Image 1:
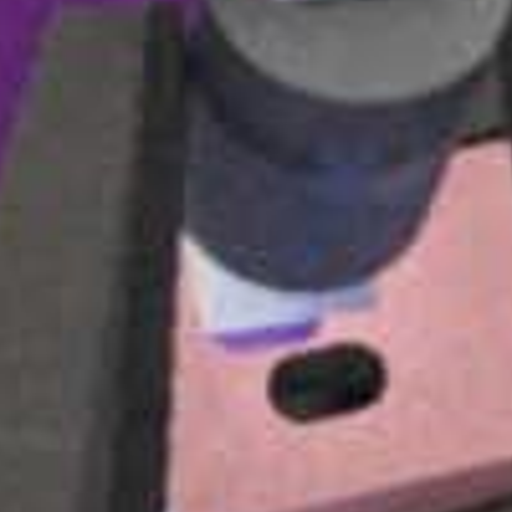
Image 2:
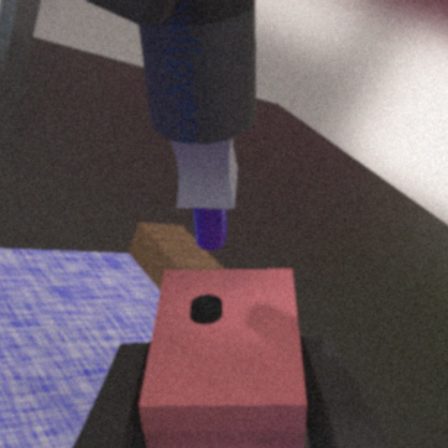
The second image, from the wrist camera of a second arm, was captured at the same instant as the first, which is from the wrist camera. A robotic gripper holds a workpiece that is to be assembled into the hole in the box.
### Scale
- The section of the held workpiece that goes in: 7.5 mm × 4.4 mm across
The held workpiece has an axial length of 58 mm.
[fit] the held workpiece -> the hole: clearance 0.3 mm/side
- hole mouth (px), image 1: x=327, y=382
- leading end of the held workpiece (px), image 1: x=263, y=317
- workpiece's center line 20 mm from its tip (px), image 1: x=304, y=170
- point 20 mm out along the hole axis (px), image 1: x=327, y=262
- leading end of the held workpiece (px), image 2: x=211, y=235
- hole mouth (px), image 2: x=206, y=309
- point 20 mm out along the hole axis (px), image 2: x=198, y=189
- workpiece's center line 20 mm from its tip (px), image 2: x=203, y=107
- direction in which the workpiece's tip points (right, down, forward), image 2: [0.03, 0.68, 0.73]
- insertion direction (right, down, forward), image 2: [0.03, 0.77, 0.63]
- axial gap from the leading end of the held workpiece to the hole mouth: 10.8 mm
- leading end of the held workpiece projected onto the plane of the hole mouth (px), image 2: x=214, y=295
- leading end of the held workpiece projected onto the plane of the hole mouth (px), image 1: x=268, y=378
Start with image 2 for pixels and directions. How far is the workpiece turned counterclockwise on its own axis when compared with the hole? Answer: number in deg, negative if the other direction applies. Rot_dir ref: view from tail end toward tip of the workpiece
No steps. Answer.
-2
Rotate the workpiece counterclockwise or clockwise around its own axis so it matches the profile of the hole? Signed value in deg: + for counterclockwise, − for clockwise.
2
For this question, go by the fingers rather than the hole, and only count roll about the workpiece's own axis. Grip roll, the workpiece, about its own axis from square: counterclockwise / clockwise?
counterclockwise
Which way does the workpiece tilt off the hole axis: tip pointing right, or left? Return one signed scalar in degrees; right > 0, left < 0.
1
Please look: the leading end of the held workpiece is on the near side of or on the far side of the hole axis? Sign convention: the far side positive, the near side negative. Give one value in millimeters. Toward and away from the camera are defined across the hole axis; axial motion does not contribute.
3.6
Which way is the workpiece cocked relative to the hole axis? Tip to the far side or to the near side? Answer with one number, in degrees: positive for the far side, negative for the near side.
8
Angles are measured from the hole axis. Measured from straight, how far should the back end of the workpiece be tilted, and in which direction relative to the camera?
8°, away from the camera
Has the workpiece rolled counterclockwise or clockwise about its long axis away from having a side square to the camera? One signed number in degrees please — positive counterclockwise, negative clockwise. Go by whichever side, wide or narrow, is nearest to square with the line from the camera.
-6
